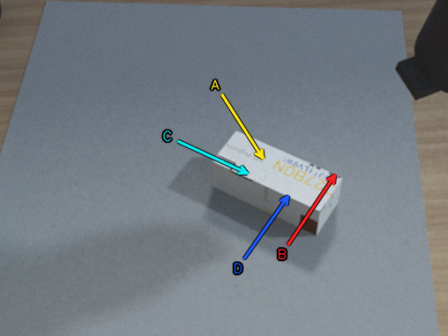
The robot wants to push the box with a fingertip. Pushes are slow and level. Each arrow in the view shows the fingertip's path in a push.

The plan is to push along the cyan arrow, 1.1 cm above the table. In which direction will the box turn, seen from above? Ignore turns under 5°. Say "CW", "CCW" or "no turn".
no turn

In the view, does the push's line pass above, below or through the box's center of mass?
Through it

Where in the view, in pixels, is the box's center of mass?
(275, 182)

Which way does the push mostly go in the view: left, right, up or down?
right

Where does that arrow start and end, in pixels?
From (178, 141) to (246, 172)
